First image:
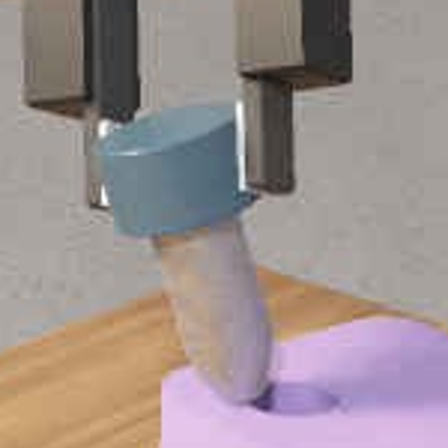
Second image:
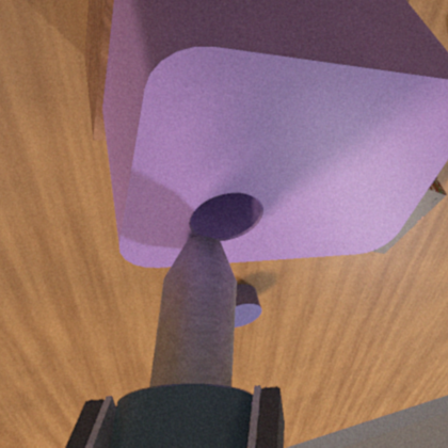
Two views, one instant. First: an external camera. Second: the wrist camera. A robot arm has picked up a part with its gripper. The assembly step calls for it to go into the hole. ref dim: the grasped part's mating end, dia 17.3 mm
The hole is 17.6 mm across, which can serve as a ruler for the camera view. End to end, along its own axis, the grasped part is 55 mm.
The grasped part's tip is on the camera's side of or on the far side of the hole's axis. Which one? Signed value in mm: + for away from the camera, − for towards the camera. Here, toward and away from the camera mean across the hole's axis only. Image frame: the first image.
-2.1
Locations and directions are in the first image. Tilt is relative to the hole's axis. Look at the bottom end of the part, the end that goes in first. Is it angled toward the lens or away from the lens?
toward
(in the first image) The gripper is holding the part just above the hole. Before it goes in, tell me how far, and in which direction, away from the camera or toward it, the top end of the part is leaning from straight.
3 degrees, away from the camera
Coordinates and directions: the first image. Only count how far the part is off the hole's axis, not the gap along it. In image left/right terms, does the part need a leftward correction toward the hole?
No
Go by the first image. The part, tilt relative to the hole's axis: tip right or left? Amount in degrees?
Right, 17 degrees
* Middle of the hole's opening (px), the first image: (293, 397)
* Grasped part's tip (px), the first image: (244, 393)
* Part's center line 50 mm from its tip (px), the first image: (173, 151)
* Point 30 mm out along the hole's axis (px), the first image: (298, 253)
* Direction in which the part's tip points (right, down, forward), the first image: [0.24, 0.92, 0.31]
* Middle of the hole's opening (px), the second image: (227, 218)
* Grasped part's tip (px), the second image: (203, 245)
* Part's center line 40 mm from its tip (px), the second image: (189, 410)
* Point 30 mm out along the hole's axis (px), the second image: (256, 322)
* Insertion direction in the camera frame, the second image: [-0.35, -0.73, 0.59]
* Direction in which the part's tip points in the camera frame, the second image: [-0.07, -0.82, 0.56]
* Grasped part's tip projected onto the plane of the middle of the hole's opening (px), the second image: (202, 240)
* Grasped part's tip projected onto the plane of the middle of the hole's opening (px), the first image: (244, 400)
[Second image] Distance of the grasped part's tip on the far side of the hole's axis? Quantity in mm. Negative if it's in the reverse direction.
6.5
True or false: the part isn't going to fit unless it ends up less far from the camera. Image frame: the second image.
True
